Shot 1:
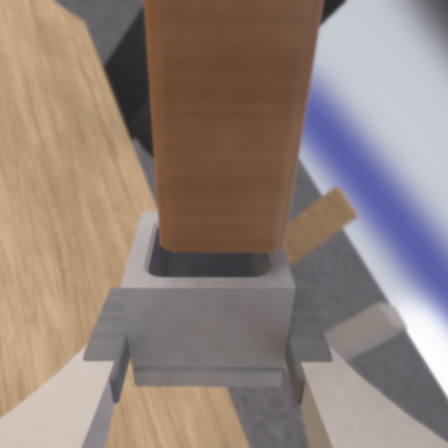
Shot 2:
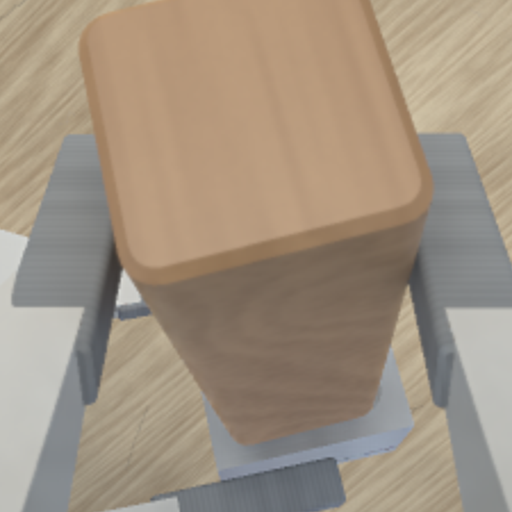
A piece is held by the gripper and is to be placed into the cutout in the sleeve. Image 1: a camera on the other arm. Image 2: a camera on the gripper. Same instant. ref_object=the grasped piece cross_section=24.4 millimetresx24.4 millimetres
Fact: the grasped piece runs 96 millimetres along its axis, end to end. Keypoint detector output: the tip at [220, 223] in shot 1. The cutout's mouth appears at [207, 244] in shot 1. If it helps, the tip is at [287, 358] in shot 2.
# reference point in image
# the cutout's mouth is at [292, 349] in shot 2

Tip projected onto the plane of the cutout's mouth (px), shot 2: [286, 367]
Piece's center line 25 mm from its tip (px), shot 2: [281, 322]
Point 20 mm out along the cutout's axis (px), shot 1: [207, 155]
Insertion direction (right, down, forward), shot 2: [0.04, 0.44, 0.90]
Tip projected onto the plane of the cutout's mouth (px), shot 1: [219, 248]
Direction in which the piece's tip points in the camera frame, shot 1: [-0.01, 0.77, 0.63]

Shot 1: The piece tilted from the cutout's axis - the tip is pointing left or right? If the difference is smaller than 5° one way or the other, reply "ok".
ok

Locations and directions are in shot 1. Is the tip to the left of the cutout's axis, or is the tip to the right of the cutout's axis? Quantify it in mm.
2.8 mm right

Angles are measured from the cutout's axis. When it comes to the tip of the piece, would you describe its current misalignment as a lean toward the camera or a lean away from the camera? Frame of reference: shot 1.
Away

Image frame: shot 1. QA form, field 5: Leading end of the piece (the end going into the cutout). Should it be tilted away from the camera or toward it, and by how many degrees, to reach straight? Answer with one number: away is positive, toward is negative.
-3°

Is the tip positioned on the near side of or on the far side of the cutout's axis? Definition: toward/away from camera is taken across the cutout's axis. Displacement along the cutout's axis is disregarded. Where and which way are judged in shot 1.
Near side
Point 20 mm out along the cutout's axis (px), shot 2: [295, 318]

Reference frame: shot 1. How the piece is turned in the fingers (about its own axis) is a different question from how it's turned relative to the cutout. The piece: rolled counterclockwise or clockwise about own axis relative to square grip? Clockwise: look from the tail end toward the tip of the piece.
Counterclockwise
